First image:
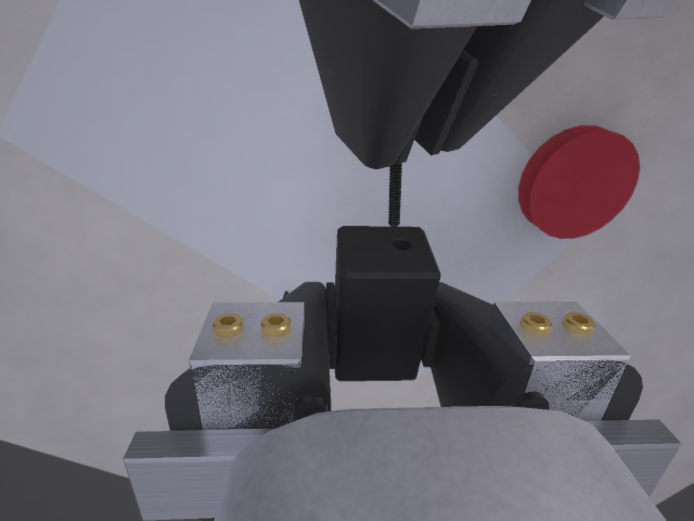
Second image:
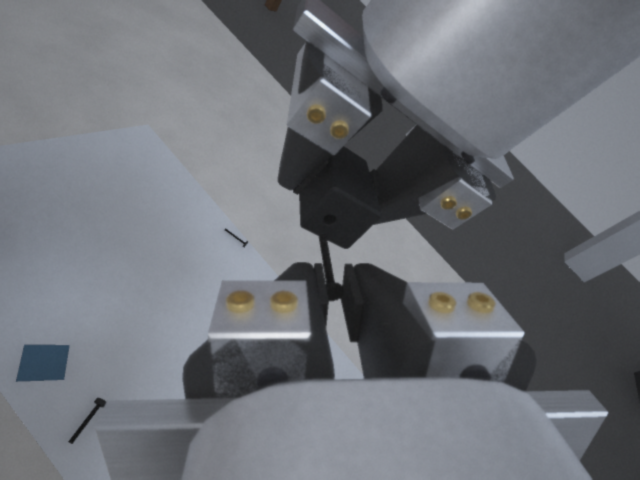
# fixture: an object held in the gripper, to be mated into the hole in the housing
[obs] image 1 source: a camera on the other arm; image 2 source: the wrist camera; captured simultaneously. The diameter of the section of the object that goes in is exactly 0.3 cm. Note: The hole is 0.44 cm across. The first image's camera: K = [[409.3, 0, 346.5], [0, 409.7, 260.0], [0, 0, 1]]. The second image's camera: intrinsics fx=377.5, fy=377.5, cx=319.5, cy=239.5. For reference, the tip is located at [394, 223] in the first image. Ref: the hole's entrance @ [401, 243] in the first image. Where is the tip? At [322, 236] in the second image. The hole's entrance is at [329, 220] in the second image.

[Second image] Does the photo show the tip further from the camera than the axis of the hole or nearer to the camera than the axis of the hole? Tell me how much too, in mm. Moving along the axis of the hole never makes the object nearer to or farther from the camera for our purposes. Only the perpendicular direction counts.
5.3 mm further
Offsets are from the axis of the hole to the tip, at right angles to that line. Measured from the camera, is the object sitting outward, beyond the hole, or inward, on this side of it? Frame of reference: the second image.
Outward
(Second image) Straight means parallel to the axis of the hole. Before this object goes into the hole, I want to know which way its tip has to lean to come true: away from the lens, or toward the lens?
Away from the lens
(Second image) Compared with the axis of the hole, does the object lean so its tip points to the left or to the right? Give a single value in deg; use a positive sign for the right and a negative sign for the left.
-3
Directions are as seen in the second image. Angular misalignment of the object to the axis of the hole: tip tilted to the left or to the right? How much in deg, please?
3° left
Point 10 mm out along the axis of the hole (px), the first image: [407, 206]
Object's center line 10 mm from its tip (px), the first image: [395, 186]
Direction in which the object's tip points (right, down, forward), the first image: [0.04, 0.82, 0.58]
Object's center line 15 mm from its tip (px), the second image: [328, 268]
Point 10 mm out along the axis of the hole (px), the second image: [332, 239]
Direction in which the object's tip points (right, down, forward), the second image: [-0.12, -0.72, 0.68]
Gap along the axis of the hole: 1.9 mm
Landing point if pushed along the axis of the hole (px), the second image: [322, 232]
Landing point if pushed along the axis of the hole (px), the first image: [393, 230]
